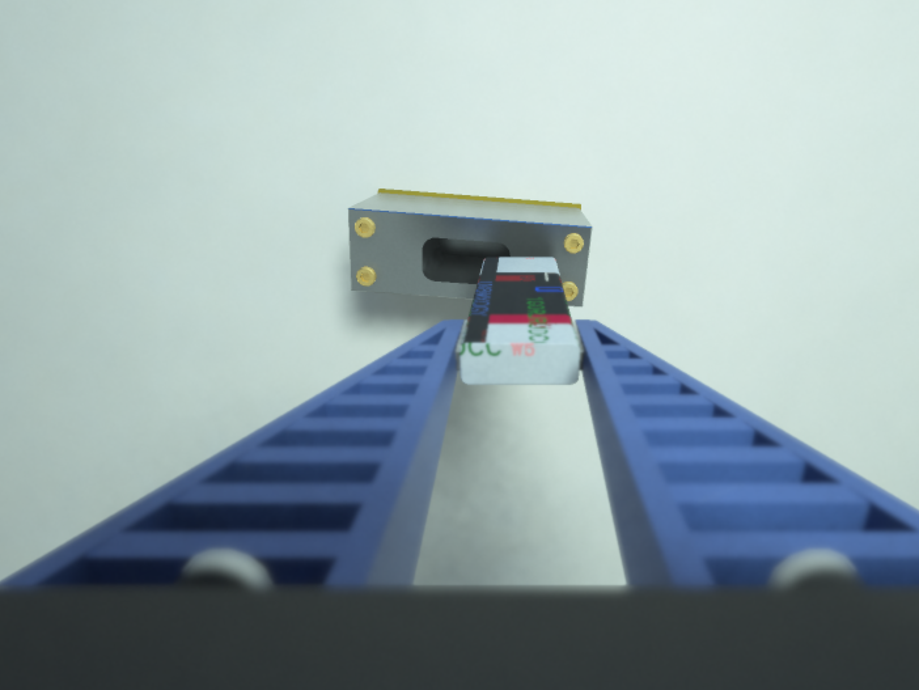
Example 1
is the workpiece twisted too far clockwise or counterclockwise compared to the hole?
counterclockwise
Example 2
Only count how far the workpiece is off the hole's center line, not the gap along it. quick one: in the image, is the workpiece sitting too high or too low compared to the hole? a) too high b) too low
b
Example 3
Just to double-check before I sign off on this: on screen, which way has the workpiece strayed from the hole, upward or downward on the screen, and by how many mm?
Downward, 1.3 mm
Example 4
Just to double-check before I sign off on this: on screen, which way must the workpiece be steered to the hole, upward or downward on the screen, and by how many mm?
Upward, 1.3 mm
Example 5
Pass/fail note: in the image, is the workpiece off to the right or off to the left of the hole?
Off to the right
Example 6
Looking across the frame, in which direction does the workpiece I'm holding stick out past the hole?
To the right.
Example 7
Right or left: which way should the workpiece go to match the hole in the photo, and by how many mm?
Left, 17.4 mm
